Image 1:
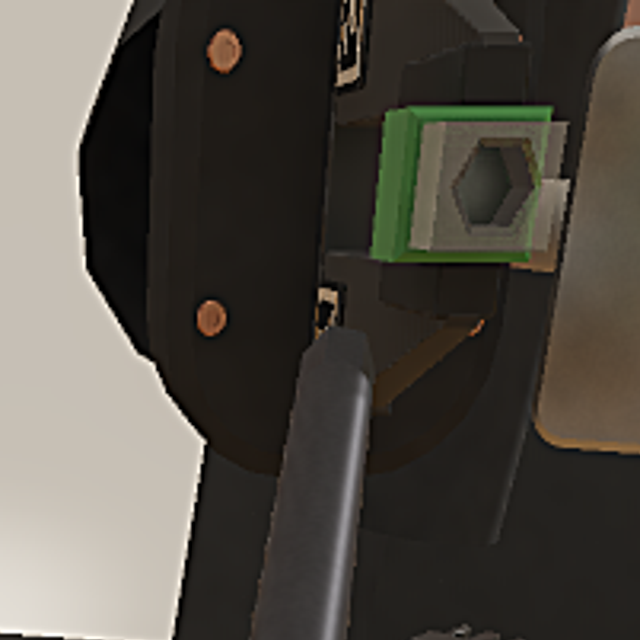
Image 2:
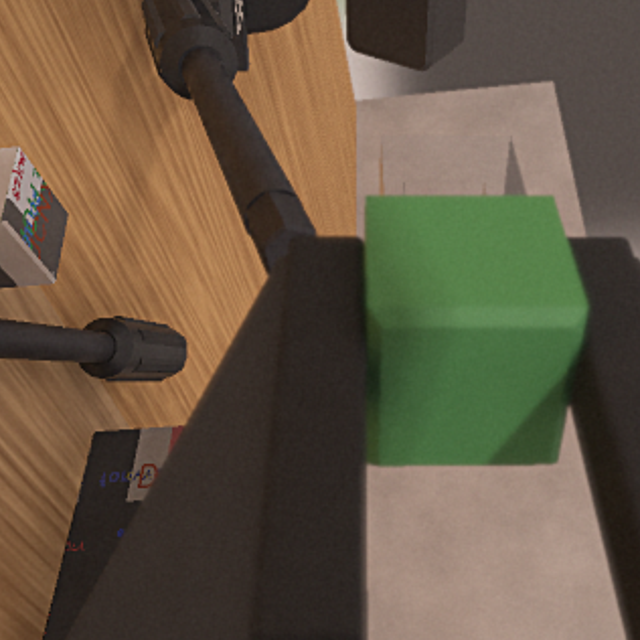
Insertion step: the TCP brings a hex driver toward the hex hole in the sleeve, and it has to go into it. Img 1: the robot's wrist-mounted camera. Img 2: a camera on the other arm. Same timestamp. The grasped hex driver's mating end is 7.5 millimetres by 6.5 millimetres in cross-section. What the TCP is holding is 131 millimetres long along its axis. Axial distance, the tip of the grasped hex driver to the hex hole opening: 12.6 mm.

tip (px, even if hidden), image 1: [339, 360]
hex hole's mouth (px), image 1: [497, 187]
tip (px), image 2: [292, 254]
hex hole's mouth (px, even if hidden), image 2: [441, 194]
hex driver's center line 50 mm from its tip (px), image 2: [224, 115]
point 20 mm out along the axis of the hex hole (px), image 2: [426, 85]
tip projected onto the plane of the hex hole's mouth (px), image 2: [285, 335]
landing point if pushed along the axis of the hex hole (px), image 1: [317, 348]
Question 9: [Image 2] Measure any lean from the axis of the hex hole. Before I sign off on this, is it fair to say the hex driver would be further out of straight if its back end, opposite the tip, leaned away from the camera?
Yes
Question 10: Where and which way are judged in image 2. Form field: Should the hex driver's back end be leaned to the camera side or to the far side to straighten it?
The back end should be leaned 12° to the camera side.
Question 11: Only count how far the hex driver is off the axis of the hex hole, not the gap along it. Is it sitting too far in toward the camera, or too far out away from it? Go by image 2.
Too far out away from it
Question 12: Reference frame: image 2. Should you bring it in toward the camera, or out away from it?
In toward the camera
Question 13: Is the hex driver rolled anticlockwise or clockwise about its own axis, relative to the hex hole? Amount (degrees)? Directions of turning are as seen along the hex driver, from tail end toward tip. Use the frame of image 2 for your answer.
clockwise, 9°
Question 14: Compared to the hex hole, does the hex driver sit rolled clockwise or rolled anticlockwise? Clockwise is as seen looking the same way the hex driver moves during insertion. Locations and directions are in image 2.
clockwise
